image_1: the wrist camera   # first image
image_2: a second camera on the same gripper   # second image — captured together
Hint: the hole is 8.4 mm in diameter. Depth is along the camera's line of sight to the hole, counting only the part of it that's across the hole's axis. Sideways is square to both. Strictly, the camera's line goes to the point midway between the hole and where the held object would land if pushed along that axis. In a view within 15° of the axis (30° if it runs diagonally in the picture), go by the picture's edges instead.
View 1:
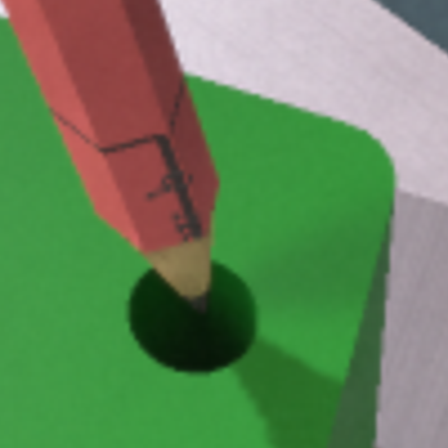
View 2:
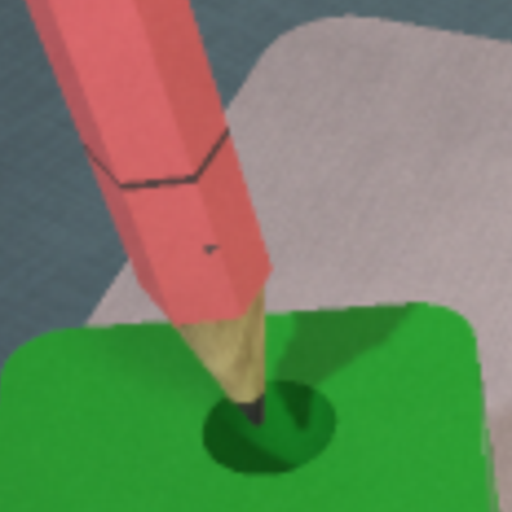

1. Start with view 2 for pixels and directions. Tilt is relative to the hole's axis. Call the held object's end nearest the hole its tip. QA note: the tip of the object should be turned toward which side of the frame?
Left
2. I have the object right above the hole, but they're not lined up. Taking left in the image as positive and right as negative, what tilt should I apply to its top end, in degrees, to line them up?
-2.9°
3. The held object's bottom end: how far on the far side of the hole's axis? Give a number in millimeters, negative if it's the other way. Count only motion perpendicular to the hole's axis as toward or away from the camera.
0.5
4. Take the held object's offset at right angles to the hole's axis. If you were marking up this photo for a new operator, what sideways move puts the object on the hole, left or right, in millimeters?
Right, 0.6 mm
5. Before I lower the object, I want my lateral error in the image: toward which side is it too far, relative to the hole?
The left.
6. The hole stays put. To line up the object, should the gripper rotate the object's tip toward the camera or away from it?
Rotate the tip 7.1° toward the camera.
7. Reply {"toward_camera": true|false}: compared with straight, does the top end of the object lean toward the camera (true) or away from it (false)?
{"toward_camera": true}
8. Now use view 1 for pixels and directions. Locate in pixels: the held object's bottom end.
[201, 306]
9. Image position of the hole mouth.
[193, 315]
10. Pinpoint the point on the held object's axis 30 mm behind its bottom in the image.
[105, 60]
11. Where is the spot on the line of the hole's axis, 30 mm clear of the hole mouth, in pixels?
[165, 105]
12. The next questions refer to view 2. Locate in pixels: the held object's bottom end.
[257, 421]
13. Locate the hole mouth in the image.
[269, 426]
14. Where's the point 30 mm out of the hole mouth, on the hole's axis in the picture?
[174, 51]
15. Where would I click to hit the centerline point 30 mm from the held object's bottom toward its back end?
[142, 96]
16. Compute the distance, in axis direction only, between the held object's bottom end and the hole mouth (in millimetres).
0.2 mm
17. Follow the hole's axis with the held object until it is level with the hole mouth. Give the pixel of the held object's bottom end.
[258, 423]
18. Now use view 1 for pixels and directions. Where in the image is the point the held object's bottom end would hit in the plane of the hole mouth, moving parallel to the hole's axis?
[201, 307]
